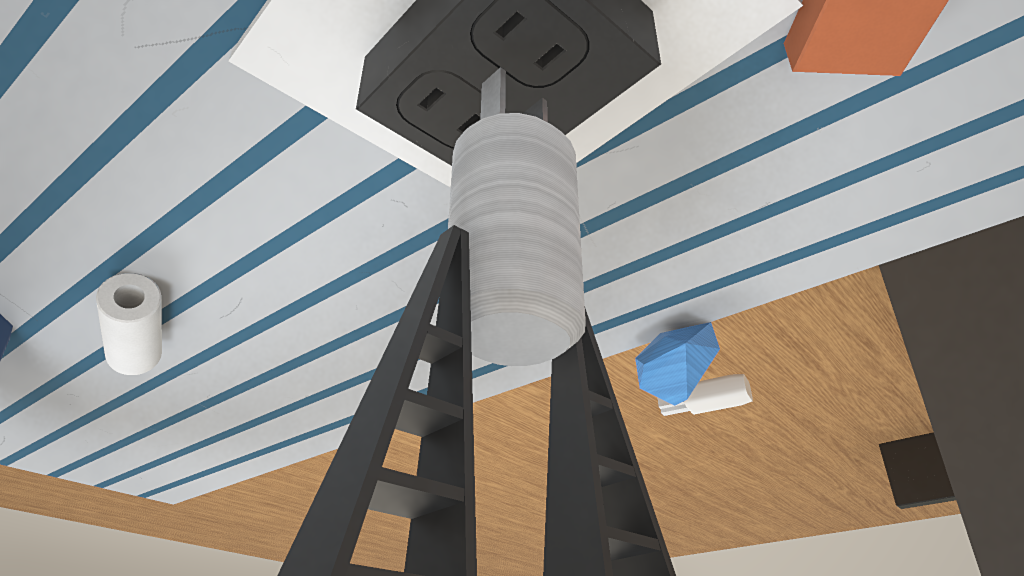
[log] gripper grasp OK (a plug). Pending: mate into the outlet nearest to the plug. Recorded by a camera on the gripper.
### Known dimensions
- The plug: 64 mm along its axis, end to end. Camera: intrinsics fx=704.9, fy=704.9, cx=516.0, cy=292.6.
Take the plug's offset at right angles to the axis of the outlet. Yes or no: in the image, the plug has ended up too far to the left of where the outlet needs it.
Yes

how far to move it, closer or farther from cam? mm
closer, 3.3 mm

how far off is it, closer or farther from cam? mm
farther, 3.3 mm
